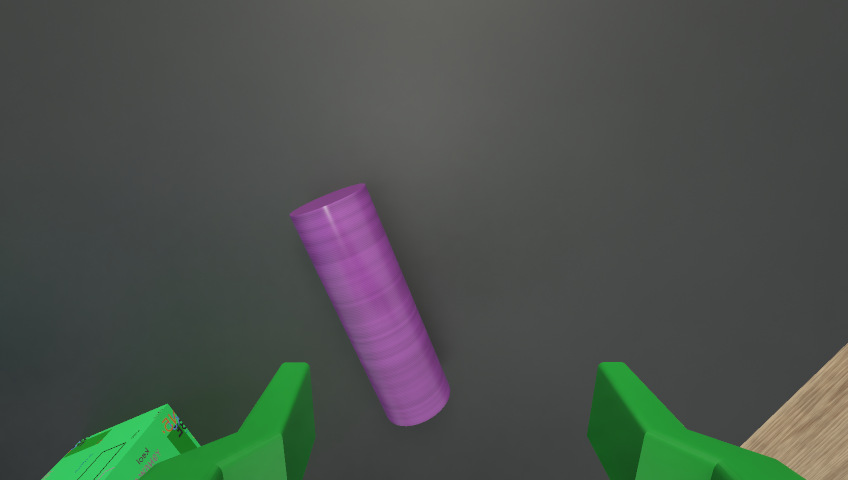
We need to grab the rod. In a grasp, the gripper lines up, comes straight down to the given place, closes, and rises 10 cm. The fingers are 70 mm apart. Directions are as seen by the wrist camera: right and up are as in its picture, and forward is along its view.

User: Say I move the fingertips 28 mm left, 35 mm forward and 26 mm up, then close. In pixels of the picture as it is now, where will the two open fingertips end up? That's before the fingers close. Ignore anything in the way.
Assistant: (258, 282) and (468, 283)

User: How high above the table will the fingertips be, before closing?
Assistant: 21 mm

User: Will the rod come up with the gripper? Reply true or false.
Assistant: false
